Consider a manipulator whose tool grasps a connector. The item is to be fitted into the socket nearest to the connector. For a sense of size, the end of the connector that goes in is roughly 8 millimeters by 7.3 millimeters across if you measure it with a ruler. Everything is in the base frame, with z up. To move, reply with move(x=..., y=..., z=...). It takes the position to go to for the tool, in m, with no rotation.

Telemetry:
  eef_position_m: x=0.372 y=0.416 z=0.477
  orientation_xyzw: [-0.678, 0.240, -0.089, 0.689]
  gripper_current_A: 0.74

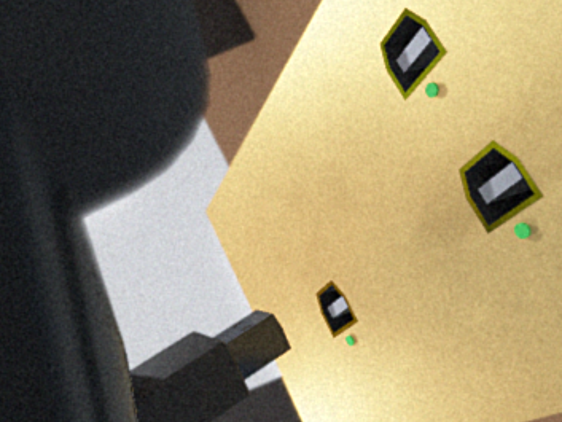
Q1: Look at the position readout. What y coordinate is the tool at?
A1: 0.416 m
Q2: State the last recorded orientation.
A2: [-0.678, 0.240, -0.089, 0.689]
